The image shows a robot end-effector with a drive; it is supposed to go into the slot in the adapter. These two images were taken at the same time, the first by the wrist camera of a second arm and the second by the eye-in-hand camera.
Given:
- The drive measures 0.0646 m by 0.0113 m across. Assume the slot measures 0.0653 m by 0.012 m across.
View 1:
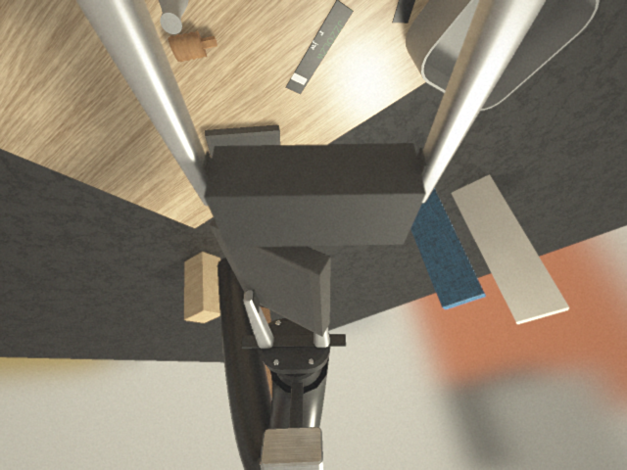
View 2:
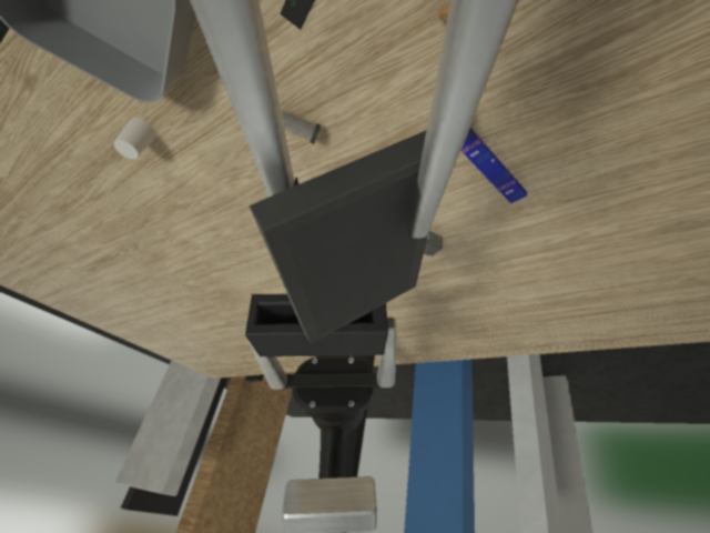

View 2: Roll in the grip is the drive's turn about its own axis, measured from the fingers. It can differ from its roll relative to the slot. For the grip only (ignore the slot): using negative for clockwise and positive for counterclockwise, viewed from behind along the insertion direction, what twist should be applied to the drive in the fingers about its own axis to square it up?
-29°

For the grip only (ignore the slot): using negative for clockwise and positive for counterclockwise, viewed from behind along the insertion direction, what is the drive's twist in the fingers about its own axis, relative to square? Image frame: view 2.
29°

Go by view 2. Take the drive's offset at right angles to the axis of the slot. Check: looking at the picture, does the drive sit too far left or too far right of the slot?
Too far right

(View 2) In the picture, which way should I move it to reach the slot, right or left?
left

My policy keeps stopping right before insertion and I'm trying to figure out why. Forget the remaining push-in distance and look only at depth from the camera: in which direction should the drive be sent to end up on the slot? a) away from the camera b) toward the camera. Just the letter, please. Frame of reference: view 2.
a

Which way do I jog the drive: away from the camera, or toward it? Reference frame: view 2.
away

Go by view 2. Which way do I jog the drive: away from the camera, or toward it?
away

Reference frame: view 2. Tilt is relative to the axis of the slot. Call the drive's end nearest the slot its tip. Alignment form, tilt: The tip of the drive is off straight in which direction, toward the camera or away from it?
The tip is off straight by 2° away from the camera.

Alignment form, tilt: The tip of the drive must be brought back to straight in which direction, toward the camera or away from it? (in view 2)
The tip must be brought back 2° toward the camera.

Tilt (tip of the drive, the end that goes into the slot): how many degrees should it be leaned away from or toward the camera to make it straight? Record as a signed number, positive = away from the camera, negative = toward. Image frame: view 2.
-2°

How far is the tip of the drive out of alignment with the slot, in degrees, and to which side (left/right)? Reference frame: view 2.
2 degrees, right

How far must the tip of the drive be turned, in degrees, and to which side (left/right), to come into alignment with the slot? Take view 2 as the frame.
2 degrees, left

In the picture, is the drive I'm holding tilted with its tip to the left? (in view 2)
No

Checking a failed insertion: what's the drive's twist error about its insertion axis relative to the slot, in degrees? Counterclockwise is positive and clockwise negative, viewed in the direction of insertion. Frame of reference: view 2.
29°

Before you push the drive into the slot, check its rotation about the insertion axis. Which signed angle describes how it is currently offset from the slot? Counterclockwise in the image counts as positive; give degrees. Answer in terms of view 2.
+29°

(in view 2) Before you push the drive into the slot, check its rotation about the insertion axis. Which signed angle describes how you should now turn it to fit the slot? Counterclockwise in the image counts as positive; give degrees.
-29°
